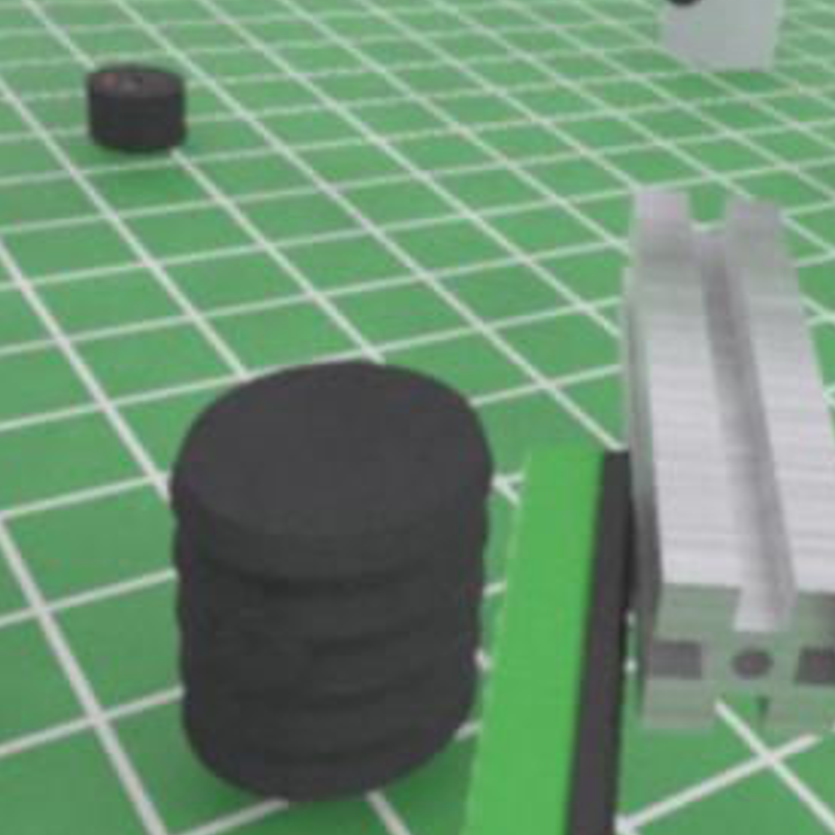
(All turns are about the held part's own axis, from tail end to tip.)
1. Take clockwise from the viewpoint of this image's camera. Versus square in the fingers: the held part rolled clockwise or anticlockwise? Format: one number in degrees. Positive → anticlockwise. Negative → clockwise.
-9
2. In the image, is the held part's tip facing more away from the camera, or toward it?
away
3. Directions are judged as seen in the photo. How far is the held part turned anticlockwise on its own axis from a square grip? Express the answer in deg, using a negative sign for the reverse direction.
-9
